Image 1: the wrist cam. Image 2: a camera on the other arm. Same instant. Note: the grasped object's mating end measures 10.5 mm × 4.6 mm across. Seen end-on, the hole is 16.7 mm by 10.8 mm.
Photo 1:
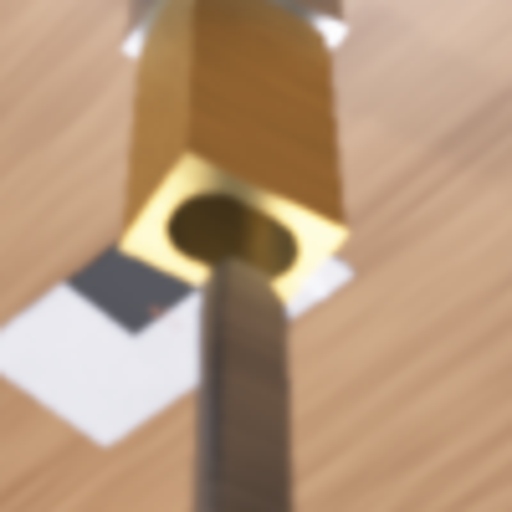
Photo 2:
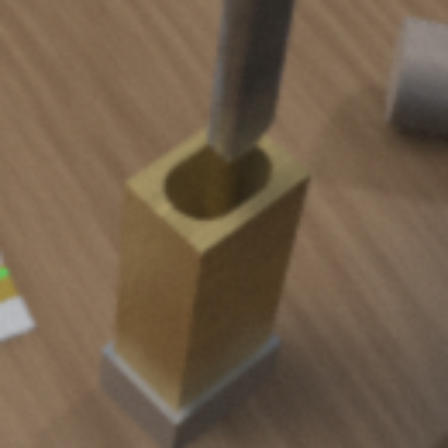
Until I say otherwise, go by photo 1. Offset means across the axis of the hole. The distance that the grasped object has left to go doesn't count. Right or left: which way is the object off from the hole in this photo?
It's off to the right.
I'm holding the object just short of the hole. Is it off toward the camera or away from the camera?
It's off toward the camera.
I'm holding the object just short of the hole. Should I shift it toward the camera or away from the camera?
I should shift it away from the camera.
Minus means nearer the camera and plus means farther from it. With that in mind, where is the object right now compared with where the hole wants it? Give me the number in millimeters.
-2.1 mm
